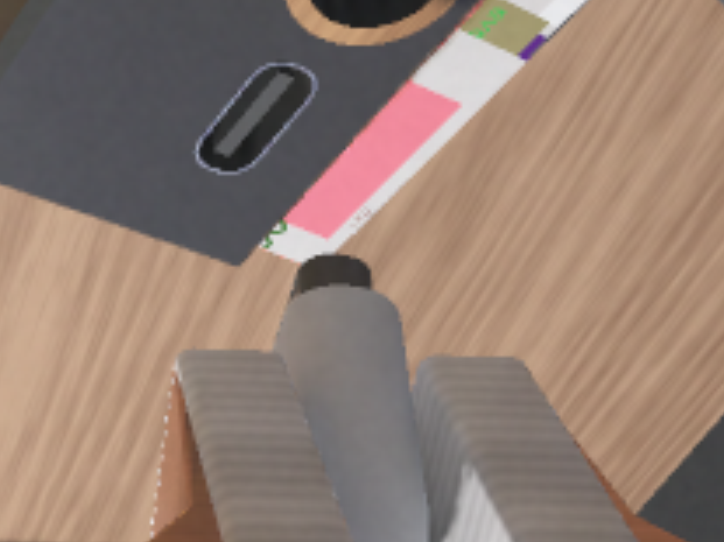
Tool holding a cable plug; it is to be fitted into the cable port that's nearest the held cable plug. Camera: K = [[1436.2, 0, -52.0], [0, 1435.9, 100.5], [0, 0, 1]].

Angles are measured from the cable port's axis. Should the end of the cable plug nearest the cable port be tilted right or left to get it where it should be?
left

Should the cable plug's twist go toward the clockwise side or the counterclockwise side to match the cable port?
clockwise

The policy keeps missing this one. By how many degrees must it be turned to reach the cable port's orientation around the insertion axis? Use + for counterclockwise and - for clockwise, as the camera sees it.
-24°

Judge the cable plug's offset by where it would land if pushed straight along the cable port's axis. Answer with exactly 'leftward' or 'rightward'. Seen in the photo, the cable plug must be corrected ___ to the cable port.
leftward

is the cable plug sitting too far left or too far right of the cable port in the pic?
too far right
